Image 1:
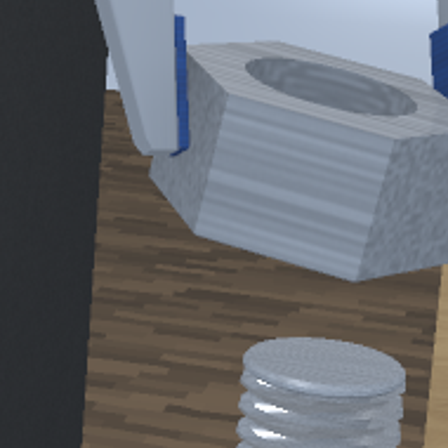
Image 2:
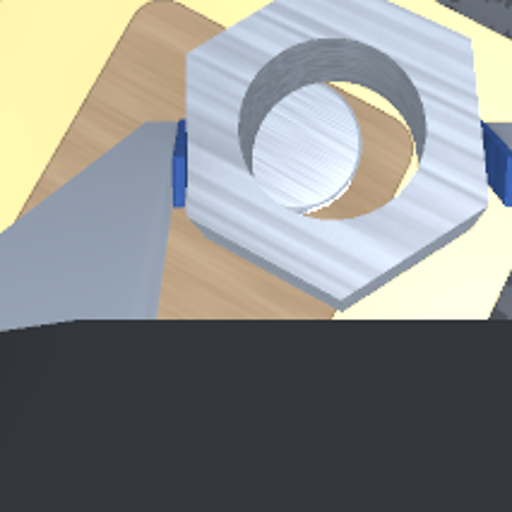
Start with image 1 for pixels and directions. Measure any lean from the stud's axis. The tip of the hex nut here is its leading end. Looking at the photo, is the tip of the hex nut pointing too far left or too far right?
It's pointing too far left.

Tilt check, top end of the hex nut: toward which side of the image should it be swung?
Left

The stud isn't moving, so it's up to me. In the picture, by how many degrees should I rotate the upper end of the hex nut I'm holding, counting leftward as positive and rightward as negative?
9°

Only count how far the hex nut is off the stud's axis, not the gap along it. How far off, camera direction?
2.6 mm too far from the camera.

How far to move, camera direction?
2.6 mm toward the camera.

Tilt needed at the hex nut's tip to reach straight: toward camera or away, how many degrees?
Toward, 5°

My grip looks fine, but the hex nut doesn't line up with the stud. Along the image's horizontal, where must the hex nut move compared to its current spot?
To the right of it.

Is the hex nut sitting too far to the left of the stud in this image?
Yes
